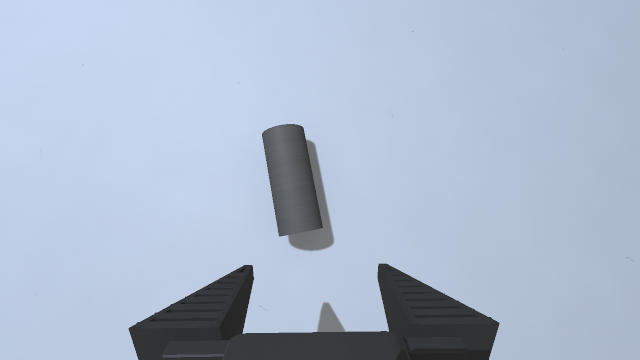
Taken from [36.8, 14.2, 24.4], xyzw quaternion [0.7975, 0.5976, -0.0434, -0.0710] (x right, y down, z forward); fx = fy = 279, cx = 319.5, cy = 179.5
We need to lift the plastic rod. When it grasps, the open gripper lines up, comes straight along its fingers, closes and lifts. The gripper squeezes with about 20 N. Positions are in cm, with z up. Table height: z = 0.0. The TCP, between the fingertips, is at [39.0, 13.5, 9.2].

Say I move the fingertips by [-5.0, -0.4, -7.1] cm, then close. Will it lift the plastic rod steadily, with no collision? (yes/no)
yes

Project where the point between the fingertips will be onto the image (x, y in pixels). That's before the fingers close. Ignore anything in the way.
[292, 195]

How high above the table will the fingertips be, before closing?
2.2 cm

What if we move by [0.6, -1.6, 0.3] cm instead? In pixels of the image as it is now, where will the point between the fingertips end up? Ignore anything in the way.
[287, 294]

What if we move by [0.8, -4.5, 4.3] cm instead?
[200, 350]
